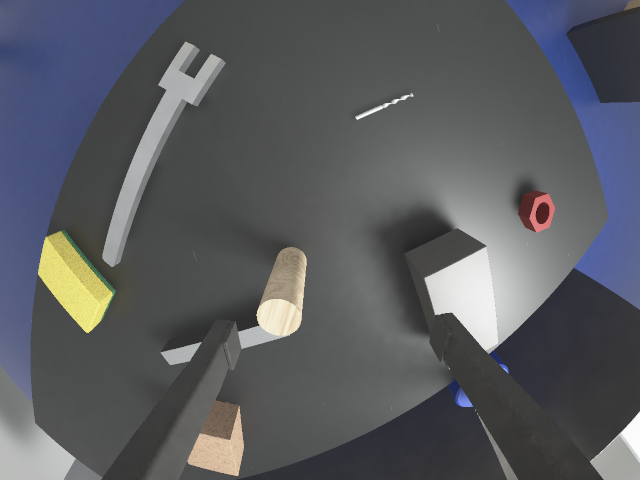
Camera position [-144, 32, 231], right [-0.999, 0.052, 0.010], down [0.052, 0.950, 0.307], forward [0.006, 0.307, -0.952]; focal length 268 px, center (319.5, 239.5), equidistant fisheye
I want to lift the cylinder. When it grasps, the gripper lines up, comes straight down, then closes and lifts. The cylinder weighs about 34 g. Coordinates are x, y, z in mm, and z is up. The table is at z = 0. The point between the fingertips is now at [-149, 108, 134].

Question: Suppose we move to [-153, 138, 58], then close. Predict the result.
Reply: A finger hits the cylinder on the way in.

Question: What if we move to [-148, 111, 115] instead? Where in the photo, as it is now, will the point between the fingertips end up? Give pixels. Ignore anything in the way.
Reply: [333, 316]

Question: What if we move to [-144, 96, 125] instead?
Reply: [325, 301]
